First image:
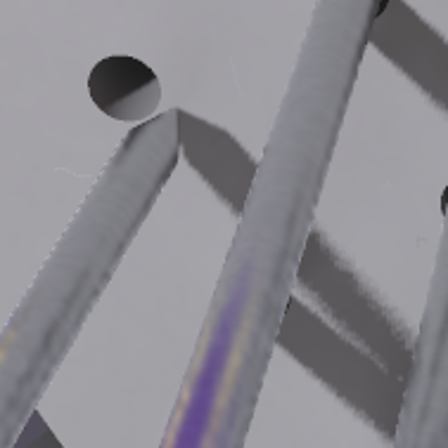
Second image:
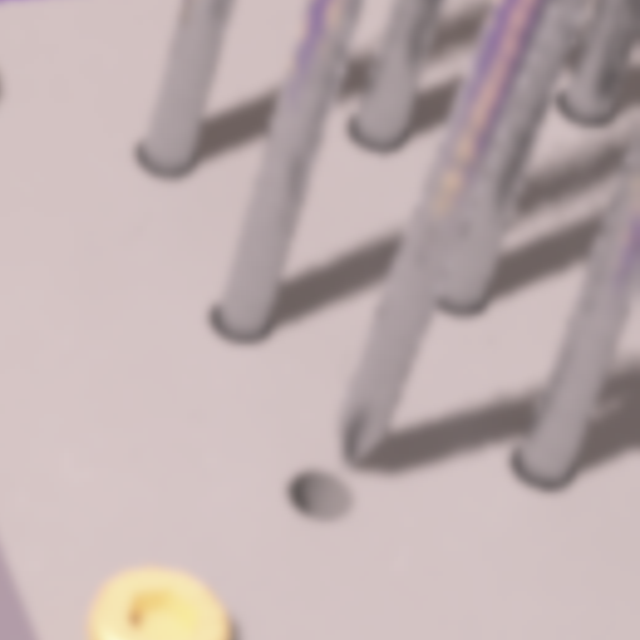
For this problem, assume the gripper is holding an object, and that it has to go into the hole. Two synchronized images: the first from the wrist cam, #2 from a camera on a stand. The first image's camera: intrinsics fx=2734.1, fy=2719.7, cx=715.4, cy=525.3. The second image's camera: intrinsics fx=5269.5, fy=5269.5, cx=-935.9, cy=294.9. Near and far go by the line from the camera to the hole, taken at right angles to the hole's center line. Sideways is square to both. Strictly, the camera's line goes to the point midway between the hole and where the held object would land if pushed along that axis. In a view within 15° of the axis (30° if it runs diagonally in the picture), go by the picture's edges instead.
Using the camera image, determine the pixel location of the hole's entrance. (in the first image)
(124, 88)
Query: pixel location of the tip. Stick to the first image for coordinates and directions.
(174, 111)
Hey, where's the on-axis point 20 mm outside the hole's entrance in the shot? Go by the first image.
(19, 315)
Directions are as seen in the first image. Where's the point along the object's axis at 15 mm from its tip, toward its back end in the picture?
(70, 282)
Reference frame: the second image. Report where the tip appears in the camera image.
(345, 465)
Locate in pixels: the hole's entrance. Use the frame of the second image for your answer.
(320, 495)
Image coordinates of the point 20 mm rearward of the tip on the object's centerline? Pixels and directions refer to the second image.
(441, 216)
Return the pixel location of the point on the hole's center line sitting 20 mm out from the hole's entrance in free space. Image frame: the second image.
(410, 216)
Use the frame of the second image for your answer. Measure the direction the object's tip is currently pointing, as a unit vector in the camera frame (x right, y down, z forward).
[-0.03, 0.60, 0.80]
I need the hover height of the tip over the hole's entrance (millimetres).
0.2
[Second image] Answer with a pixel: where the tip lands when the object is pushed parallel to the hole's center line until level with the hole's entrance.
(344, 468)
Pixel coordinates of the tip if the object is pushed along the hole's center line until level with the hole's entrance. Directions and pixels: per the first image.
(174, 109)
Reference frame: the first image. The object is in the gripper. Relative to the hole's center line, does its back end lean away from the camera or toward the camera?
Away
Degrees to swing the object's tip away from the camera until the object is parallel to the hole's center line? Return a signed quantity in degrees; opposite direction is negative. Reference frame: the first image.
3
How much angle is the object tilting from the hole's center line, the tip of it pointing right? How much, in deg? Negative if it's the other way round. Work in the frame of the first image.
4
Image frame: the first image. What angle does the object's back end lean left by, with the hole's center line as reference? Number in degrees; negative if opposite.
4
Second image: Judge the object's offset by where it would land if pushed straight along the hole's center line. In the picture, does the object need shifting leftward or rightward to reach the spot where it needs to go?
It needs shifting leftward.
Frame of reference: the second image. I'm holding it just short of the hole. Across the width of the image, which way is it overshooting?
To the right.
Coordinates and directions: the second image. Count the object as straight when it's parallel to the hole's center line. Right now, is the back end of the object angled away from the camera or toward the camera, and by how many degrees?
Toward the camera, 5 degrees
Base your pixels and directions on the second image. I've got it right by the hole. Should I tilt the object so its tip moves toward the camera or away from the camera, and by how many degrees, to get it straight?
Tip toward the camera, 5°
